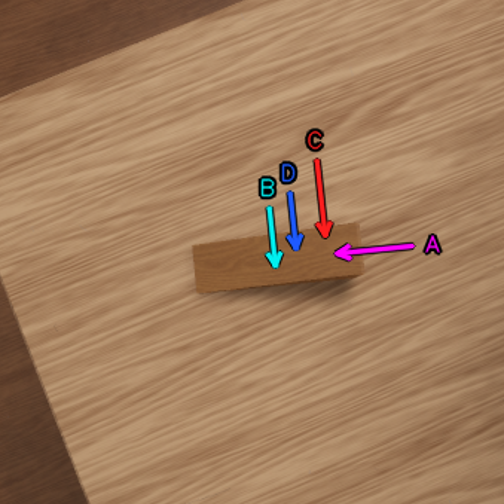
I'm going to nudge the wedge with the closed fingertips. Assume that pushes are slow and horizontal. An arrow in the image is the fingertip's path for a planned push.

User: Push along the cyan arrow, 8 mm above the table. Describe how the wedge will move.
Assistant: It slides, and turns counterclockwise by about 35° (seen from above).
